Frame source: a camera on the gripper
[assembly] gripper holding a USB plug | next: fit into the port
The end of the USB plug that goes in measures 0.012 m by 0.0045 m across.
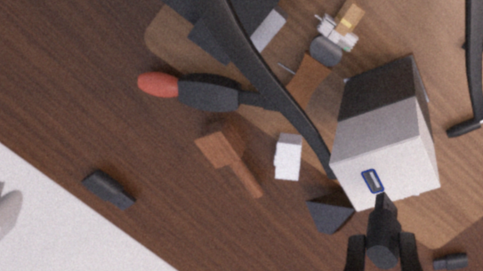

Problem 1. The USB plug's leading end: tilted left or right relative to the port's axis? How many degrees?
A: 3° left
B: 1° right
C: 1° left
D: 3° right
D

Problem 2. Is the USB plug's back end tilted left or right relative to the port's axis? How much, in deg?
Left, 3°

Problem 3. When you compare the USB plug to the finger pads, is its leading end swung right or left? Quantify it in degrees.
Right, 5°

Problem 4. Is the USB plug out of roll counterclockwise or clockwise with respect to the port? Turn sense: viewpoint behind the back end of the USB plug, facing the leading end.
Counterclockwise

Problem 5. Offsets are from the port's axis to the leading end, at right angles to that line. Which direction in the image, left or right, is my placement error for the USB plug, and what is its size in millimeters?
Right, 6.7 mm

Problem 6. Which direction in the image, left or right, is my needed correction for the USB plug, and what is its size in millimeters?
Left, 6.7 mm

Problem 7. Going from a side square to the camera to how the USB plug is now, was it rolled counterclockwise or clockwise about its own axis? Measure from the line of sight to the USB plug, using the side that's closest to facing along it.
Counterclockwise

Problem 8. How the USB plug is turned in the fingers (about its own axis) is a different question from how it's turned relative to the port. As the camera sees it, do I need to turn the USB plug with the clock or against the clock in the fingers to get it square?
with

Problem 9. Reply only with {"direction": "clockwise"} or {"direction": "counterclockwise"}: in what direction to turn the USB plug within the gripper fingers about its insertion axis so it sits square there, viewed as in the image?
{"direction": "clockwise"}
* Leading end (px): (387, 201)
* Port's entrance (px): (373, 181)
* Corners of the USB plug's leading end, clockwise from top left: (375, 194), (384, 190), (398, 208), (389, 212)
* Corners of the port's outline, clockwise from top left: (362, 173), (372, 169), (383, 189), (373, 192)
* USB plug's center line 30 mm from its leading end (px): (382, 255)
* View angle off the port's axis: 38°
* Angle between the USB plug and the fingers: 15°

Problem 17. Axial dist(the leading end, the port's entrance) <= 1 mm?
No
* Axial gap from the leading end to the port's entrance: 16.9 mm
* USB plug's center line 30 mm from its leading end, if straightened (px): (386, 254)
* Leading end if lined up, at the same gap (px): (371, 205)
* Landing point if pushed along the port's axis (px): (387, 178)
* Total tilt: 3°
